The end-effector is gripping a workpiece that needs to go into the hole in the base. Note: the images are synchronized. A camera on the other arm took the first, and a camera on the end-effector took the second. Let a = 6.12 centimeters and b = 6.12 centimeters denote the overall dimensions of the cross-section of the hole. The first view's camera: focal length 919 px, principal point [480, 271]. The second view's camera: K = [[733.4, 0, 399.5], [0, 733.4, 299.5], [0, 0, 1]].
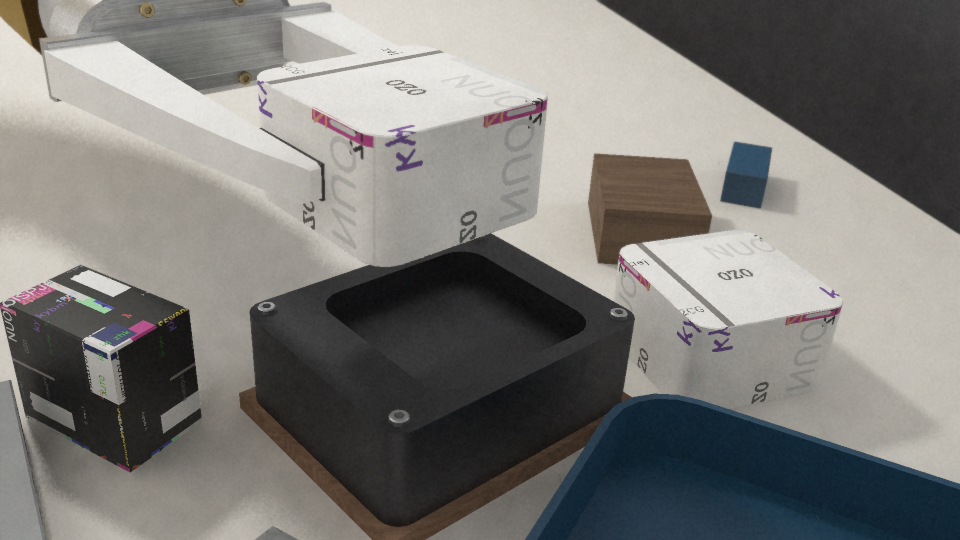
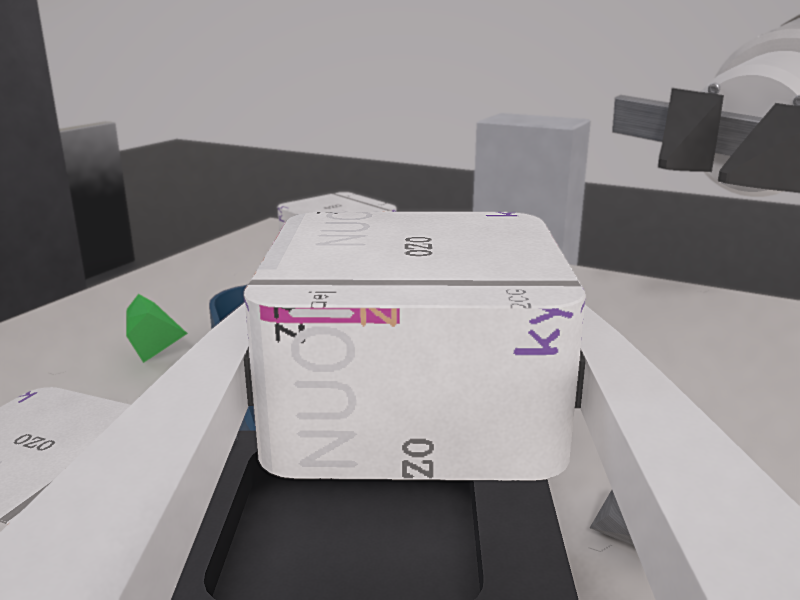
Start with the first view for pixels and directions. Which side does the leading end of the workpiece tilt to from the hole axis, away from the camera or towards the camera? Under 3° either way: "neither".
neither
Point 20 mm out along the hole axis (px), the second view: [350, 443]
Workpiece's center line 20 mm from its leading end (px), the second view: [414, 314]
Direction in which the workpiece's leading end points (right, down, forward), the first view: [-0.06, 0.87, 0.48]
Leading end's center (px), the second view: [413, 399]
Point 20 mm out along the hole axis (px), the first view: [458, 253]

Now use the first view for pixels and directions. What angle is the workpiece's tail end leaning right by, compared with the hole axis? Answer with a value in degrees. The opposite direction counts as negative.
0
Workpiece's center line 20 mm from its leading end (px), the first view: [401, 134]
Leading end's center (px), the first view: [400, 202]

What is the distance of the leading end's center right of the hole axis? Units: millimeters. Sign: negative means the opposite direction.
-16.9
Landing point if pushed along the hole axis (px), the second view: [412, 537]
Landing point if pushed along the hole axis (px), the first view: [398, 315]

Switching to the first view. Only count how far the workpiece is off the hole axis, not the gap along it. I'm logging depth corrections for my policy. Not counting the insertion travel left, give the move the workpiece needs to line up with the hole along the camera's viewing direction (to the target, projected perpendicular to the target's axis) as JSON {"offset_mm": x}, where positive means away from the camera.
{"offset_mm": 2.8}
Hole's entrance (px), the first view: [455, 312]
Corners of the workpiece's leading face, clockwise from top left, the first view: [253, 191], [417, 148], [548, 213], [378, 274]
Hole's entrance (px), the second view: [352, 512]

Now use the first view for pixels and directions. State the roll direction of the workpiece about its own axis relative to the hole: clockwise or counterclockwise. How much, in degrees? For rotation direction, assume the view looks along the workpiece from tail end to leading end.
1° counterclockwise
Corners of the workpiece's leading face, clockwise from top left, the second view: [298, 340], [529, 342], [577, 482], [250, 479]
